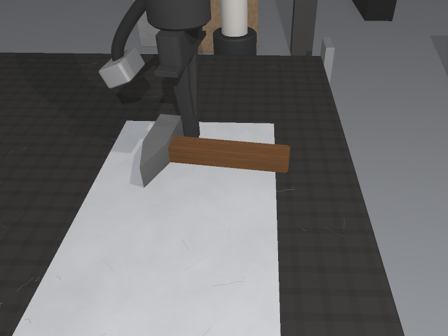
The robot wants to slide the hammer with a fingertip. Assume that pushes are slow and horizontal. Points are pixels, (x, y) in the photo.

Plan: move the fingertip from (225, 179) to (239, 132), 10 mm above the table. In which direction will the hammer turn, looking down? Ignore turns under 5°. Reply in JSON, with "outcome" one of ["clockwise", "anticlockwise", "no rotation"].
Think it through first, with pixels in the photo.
In the photo, it goes mostly up.
The center of mass is at (166, 144).
The push's line passes right of the center of mass.
Pushing up, right of the center of mass, turns it counterclockwise.
Answer: {"outcome": "anticlockwise"}
